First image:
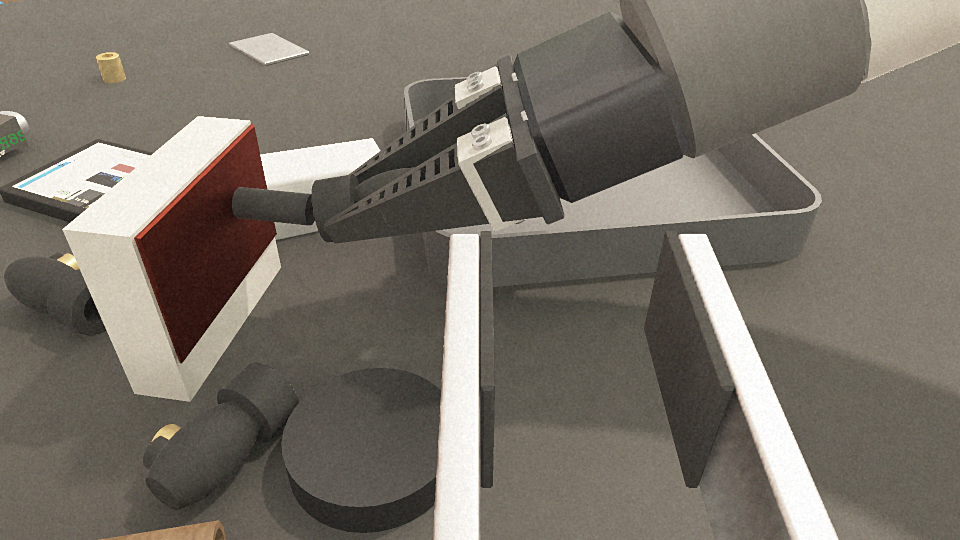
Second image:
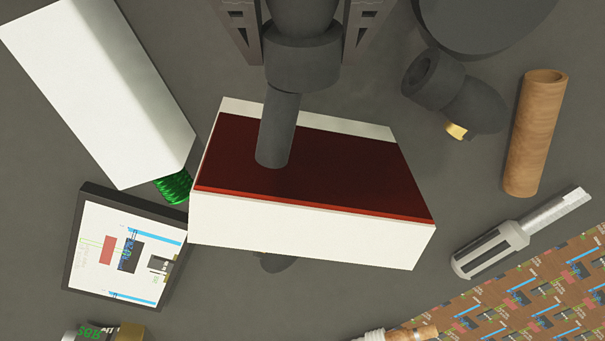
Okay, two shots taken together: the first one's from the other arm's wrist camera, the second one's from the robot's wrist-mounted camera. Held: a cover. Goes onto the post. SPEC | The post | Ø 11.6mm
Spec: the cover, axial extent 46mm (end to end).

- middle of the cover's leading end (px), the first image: [321, 211]
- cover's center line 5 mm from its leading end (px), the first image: [335, 209]
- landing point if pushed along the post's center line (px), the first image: [306, 209]
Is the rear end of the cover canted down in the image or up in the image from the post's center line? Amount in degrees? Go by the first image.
14.6° up
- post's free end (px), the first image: [311, 209]
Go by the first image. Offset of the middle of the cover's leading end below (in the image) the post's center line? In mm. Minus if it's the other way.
0.2
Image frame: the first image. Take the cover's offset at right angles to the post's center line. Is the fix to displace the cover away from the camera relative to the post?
Yes
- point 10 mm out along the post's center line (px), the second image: [292, 53]
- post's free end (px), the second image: [285, 85]
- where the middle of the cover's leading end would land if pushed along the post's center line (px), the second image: [298, 90]
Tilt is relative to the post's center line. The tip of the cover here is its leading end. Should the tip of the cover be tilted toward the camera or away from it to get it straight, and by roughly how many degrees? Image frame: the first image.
Away from the camera, 5.1°
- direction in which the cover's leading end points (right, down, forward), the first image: [-0.99, 0.15, 0.05]
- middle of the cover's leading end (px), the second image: [302, 72]
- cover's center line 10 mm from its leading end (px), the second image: [302, 40]
